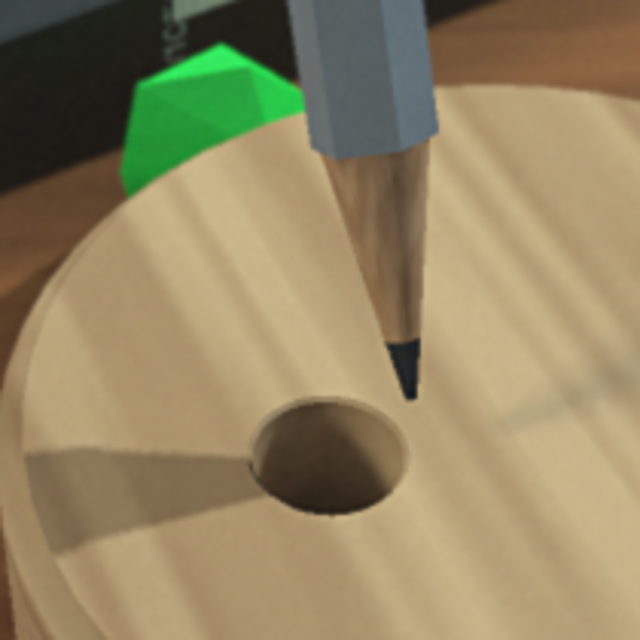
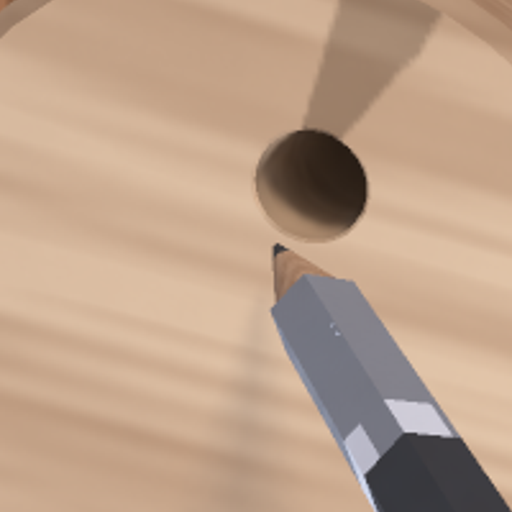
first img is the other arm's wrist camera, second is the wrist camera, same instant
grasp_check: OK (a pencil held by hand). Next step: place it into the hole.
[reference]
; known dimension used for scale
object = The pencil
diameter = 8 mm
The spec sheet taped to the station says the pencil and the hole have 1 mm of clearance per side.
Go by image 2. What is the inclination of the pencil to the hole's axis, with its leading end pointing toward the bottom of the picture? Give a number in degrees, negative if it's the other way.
-9
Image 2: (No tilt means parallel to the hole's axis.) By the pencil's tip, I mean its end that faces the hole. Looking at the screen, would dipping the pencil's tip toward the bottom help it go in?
Yes
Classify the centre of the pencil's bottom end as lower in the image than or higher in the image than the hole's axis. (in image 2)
lower
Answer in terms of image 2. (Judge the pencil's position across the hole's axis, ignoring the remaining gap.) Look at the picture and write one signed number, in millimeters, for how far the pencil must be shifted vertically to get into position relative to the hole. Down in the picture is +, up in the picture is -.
-4.9 mm
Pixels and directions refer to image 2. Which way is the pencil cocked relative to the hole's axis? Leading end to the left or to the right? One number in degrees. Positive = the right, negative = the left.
-26
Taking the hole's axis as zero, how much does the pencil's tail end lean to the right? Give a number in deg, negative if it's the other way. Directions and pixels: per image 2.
26
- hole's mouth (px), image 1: (328, 454)
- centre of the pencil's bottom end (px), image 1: (411, 398)
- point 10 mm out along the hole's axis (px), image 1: (334, 347)
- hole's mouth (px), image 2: (310, 185)
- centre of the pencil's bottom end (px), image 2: (277, 247)
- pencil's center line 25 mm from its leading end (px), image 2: (341, 351)
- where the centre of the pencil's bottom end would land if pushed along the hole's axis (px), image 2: (289, 239)
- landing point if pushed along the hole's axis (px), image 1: (407, 439)
